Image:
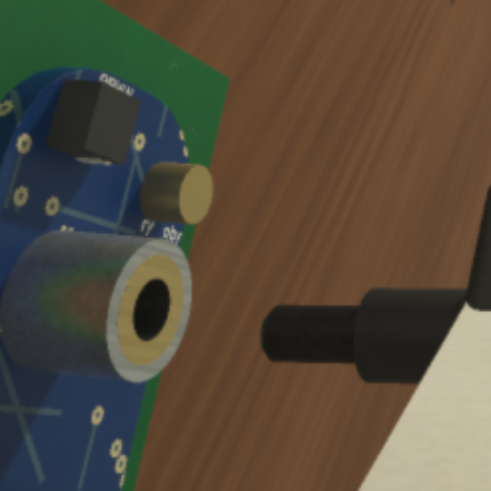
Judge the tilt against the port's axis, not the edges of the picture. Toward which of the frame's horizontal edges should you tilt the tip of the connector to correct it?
Toward the top edge

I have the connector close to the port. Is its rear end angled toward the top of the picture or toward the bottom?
Top

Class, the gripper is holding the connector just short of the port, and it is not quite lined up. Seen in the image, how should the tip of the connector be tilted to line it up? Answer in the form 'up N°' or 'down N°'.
up 4°

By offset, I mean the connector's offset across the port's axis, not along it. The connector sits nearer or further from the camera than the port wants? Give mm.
Further, 4 mm.

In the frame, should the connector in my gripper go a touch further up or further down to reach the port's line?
up

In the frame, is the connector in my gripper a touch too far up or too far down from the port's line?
down
